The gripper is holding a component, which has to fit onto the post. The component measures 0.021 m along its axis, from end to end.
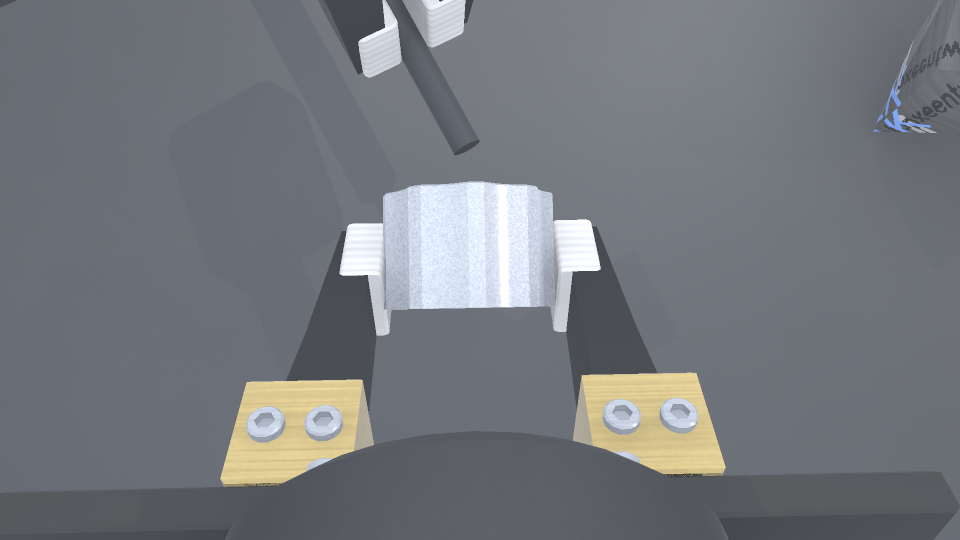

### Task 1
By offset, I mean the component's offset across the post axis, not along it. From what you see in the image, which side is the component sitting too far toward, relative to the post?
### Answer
The left
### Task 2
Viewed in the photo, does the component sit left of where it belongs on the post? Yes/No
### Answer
Yes
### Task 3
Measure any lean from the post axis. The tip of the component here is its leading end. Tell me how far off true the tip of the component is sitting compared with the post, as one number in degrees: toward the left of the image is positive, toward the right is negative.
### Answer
-27°
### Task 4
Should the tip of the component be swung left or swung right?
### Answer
It should be swung left.
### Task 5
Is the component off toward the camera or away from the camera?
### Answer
away from the camera
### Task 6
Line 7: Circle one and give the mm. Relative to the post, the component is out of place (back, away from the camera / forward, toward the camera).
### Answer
Back, away from the camera, 2 mm
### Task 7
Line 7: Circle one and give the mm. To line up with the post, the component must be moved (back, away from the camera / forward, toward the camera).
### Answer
Forward, toward the camera, 2 mm
